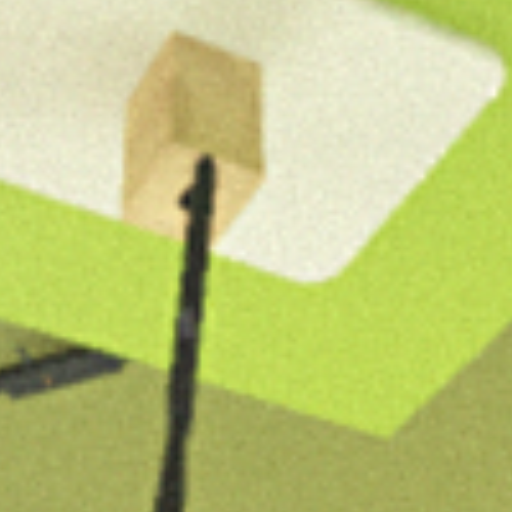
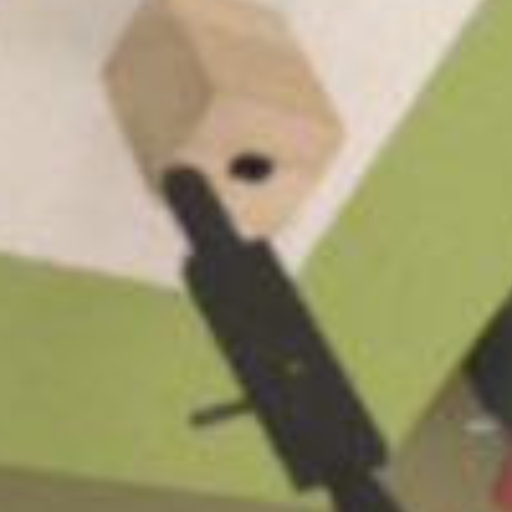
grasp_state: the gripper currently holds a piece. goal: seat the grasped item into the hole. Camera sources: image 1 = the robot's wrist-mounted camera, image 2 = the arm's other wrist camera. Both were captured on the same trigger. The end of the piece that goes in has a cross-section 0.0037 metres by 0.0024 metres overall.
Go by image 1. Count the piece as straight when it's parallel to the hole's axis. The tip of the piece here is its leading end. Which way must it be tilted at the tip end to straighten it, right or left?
left
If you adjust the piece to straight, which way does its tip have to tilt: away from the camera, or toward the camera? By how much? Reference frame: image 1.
Away from the camera, 6 degrees
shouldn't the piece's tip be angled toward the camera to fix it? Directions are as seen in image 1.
no
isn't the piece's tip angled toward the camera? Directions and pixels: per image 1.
yes
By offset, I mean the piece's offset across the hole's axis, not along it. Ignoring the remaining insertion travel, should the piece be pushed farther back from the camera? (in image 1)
Yes.
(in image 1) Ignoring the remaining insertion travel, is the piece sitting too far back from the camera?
No.
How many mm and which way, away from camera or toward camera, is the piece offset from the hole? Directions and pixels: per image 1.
6.0 mm toward the camera.
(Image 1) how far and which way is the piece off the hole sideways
1.4 mm right
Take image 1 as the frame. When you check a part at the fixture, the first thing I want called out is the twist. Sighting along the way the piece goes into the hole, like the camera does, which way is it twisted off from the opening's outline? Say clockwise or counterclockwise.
counterclockwise
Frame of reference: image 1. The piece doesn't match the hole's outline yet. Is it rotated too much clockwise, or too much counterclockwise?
It's rotated too much counterclockwise.
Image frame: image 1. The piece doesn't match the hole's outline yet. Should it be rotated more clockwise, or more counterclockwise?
It should be rotated more clockwise.
